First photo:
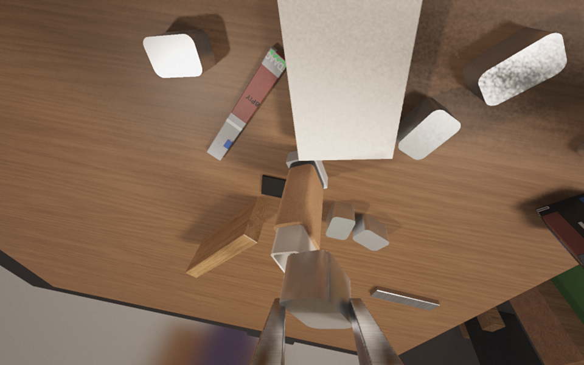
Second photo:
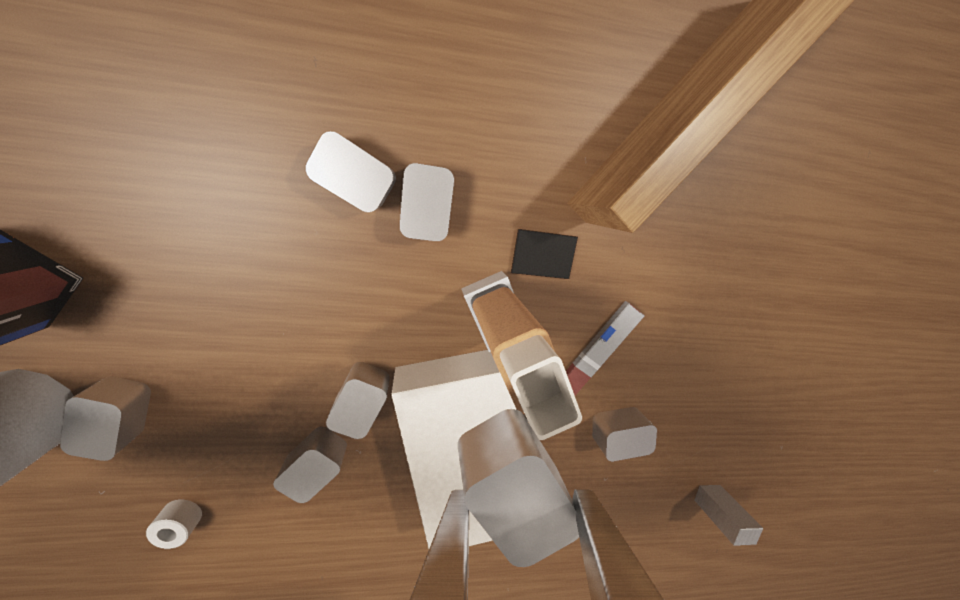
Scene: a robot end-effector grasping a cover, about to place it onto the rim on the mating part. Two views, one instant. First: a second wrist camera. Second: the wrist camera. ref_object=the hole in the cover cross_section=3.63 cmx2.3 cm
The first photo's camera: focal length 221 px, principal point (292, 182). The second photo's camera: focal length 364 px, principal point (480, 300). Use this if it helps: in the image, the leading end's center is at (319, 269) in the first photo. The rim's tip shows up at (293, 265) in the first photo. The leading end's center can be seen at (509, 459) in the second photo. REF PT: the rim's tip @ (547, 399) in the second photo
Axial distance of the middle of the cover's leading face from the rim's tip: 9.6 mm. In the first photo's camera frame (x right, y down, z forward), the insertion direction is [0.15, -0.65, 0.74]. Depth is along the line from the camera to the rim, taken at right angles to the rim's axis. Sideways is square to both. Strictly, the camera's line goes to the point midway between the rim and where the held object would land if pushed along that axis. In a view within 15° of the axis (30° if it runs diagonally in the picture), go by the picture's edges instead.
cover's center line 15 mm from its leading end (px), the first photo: (318, 294)
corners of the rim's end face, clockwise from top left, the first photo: (269, 253), (298, 250), (315, 277), (288, 278)
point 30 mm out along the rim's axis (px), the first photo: (285, 311)
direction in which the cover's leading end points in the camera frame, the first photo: [0.15, -0.66, 0.74]
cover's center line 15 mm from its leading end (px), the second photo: (518, 489)
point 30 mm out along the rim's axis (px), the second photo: (577, 450)
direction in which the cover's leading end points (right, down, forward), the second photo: [-0.15, -0.28, 0.95]
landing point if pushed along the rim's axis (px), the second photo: (503, 442)
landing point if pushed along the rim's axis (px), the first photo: (320, 255)
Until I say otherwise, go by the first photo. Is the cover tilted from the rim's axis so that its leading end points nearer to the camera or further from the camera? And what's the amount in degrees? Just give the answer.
1 degree nearer
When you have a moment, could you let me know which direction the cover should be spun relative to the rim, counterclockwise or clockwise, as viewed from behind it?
Clockwise
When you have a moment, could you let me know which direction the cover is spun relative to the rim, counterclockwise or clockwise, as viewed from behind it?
Counterclockwise
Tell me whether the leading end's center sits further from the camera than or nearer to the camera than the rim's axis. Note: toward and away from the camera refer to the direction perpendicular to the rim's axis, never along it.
nearer
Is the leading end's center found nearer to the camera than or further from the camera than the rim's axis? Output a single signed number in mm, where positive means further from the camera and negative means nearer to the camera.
-18.6
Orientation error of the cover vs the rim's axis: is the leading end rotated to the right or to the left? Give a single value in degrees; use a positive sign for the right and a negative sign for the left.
0
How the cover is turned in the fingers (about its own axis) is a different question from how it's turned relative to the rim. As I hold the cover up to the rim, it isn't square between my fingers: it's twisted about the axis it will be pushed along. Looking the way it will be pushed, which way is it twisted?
Counterclockwise
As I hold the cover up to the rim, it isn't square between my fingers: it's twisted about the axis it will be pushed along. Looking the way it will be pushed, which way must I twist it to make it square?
Clockwise
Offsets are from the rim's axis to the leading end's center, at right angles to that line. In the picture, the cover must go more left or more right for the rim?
More left
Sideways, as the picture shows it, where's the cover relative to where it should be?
Too far right
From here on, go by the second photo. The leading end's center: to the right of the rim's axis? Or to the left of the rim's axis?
left
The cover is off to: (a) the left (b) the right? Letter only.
a
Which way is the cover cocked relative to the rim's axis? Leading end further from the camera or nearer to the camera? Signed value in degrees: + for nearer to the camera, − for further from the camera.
-1
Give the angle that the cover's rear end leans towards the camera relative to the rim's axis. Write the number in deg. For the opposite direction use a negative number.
1
